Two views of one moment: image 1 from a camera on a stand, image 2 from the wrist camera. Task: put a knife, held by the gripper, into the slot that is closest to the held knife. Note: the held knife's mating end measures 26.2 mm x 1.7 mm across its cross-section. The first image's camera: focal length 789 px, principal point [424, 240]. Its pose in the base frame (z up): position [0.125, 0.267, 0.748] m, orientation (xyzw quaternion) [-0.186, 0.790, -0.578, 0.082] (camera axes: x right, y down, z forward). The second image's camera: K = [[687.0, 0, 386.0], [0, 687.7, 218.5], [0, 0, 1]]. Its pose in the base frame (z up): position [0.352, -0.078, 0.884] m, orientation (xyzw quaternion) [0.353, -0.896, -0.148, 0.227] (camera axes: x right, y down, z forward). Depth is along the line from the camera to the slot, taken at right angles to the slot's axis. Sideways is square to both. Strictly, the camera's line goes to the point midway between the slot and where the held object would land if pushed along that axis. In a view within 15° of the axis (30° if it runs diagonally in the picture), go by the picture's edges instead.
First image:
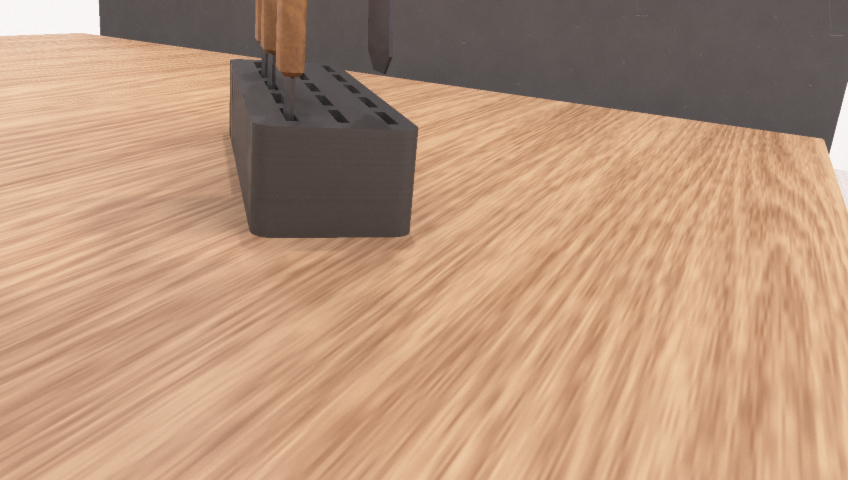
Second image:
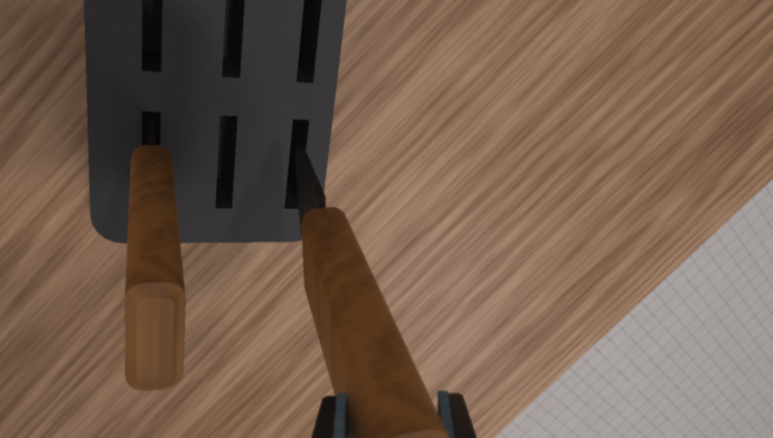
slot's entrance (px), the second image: [296, 165]
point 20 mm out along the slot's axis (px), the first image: [389, 72]
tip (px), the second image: [298, 179]
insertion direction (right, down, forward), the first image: [-0.09, 0.94, 0.32]
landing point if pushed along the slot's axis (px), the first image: [376, 116]
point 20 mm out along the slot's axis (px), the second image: [309, 190]
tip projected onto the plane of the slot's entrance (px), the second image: [285, 155]

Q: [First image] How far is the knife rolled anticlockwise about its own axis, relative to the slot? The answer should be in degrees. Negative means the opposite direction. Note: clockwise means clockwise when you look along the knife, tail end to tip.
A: 8

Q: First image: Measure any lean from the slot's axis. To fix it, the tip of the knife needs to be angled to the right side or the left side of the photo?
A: It needs to be angled to the left side.

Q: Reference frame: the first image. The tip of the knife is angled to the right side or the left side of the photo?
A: It is angled to the right side.

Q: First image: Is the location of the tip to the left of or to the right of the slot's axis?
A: left
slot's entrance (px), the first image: [386, 117]
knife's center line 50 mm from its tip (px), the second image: [329, 265]
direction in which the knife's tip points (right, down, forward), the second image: [-0.25, -0.43, 0.87]
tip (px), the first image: [379, 72]
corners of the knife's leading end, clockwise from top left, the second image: [295, 158], [298, 157], [300, 199], [297, 200]
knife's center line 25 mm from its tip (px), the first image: [380, 12]

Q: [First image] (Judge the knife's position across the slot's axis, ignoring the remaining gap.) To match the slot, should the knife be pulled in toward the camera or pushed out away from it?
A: Pulled in

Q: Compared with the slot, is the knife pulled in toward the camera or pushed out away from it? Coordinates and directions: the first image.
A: Pushed out

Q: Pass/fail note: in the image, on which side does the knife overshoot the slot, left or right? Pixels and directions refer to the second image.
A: Left

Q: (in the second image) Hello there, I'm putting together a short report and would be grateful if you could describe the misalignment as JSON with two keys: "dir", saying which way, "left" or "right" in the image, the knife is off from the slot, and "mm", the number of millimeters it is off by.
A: {"dir": "left", "mm": 1.5}
